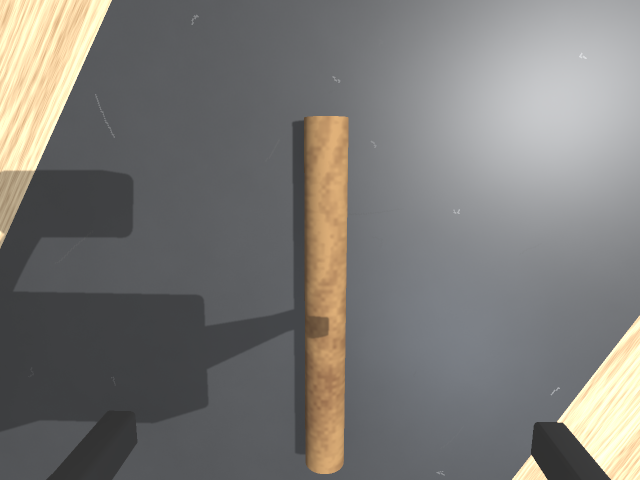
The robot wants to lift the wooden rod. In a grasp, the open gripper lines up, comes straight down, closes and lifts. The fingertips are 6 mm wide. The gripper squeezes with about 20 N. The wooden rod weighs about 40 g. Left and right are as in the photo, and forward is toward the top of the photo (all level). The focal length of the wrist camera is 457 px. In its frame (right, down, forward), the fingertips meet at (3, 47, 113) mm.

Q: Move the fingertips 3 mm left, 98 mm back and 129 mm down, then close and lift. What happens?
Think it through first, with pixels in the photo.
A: Open fingertips: (241, 447) and (413, 452)
Their height above the table: 8 mm
Way in: clear.
The fingers overlap it by 14 mm from their tips.
Width at the pads: 21 mm
Once gripped, the pads press on it head-on.
Weight: about 40 g
Center of mass: (325, 302), 88 mm horizontally from the middle of where it's gripped
The pads can hold that.
Answer: It's held firmly, and lifts cleanly.

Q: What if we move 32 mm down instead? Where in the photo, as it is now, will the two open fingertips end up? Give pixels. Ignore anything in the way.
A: (179, 367) and (488, 374)

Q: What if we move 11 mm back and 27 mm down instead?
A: (176, 409) and (491, 417)
